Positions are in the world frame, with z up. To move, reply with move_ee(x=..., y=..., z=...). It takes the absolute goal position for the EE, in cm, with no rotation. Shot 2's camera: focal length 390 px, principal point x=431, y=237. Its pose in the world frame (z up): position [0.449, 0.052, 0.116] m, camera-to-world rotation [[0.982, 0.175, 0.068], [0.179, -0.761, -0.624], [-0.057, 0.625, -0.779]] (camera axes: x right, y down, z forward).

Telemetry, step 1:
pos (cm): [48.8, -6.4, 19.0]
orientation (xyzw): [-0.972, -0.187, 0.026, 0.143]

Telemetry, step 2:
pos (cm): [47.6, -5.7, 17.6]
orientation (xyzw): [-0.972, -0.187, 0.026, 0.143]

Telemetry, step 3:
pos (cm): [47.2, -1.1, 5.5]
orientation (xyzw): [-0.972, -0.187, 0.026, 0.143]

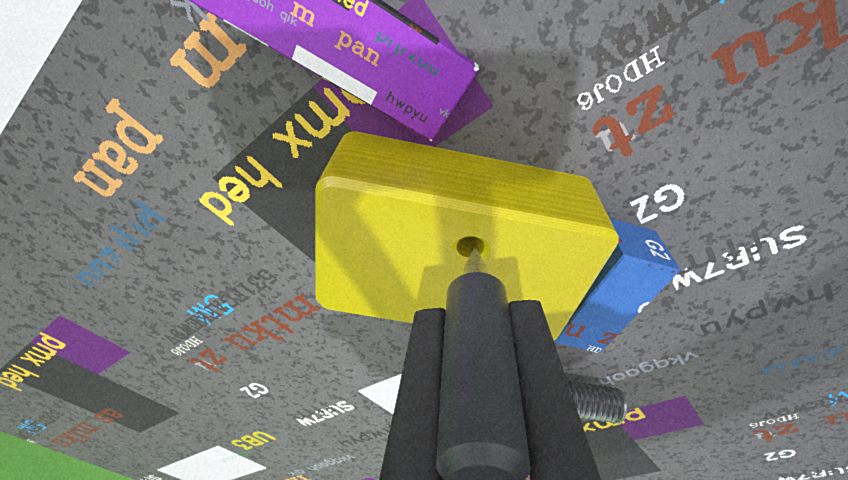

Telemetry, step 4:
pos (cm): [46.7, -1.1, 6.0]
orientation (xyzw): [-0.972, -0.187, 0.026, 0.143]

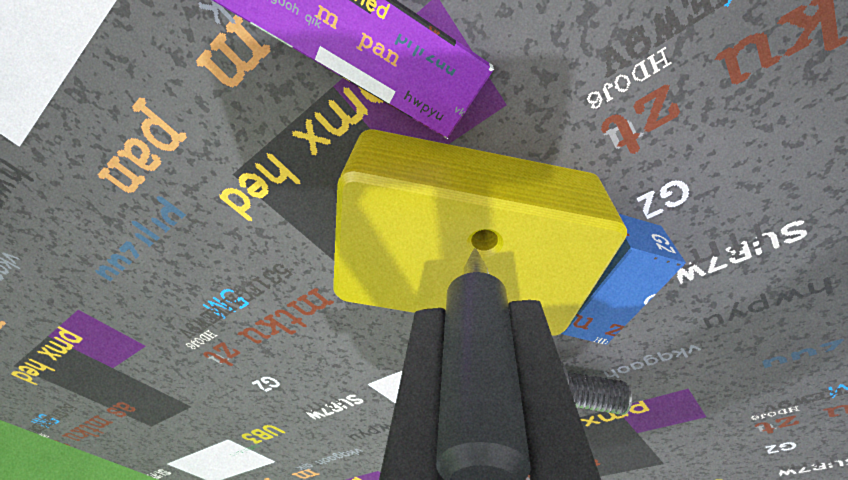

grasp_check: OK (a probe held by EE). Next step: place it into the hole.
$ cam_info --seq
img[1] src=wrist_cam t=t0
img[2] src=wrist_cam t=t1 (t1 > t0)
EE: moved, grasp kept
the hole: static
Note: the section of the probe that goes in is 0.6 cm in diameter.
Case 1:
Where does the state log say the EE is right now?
[46.7, -1.1, 6.0]
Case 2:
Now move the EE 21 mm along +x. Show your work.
Now at [46.7, -1.1, 6.0]
Move by [2.1, 0.0, 0.0]
x: 46.7 + 2.1 = 48.8
y: -1.1 + 0.0 = -1.1
z: 6.0 + 0.0 = 6.0
=> move_ee(x=48.8, y=-1.1, z=6.0)
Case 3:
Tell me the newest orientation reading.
[-0.972, -0.187, 0.026, 0.143]
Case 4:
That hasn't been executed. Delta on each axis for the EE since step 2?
[-0.9, 4.6, -11.6]
